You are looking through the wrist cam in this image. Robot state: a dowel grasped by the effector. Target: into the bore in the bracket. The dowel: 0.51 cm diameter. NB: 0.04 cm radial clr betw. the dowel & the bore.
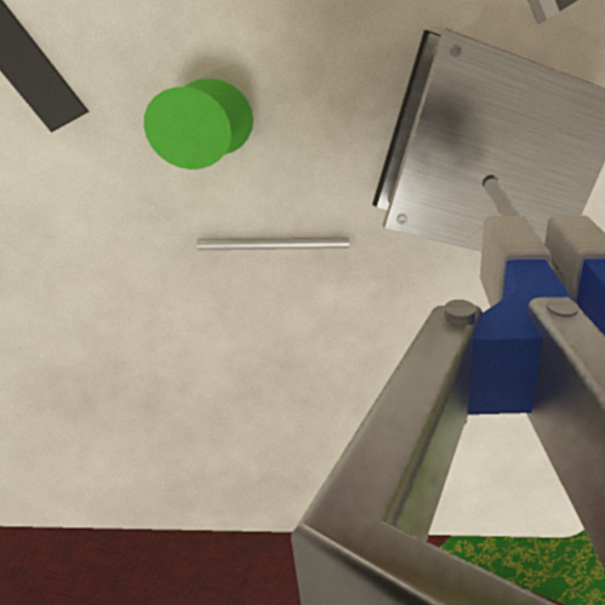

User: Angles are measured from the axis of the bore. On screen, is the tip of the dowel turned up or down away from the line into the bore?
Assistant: up

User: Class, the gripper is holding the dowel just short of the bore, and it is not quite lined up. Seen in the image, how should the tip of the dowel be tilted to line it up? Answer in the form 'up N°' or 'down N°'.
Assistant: down 4°

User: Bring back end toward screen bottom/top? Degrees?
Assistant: Toward screen top, 4°

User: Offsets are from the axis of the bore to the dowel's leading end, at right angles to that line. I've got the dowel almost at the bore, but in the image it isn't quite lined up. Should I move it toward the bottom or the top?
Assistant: bottom

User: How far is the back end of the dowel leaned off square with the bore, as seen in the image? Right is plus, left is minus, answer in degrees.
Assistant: -6°

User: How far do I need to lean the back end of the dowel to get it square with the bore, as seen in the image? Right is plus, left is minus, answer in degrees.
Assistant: 6°

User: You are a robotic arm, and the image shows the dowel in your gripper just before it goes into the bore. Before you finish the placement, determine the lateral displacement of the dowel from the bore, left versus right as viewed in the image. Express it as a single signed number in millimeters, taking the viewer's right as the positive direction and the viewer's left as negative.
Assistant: -6.6 mm

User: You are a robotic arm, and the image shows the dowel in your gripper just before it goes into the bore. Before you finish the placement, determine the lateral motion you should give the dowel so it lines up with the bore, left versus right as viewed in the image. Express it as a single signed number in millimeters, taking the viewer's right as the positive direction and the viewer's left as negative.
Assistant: +6.6 mm
